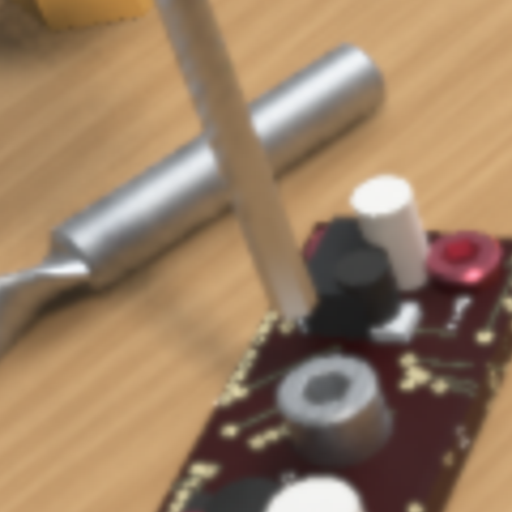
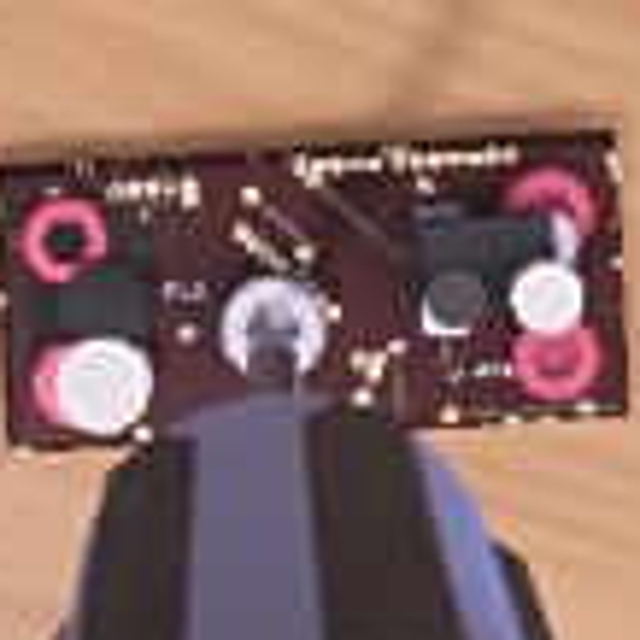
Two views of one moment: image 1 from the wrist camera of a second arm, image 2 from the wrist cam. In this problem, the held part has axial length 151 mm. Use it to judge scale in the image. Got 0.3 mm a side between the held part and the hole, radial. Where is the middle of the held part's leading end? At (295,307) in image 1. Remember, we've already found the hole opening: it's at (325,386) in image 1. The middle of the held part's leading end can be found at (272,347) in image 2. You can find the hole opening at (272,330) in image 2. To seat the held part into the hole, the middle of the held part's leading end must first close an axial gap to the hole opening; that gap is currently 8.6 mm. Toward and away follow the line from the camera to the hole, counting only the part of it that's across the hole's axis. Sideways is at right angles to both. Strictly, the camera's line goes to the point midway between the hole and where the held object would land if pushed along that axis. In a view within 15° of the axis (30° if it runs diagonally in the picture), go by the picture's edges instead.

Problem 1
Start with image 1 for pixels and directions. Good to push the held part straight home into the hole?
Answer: Yes. It's lined up and straight, so push it straight in.
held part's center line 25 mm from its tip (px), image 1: (195,37)
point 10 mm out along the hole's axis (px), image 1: (289,292)
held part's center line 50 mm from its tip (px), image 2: (280,473)
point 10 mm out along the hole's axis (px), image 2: (273,349)
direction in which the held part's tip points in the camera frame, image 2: [0.02, -0.12, 0.99]
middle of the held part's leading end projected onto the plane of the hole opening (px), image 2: (271,330)
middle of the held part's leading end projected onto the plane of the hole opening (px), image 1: (325,387)
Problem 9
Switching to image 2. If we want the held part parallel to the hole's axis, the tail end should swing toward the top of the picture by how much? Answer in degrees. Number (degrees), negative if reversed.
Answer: 0.3
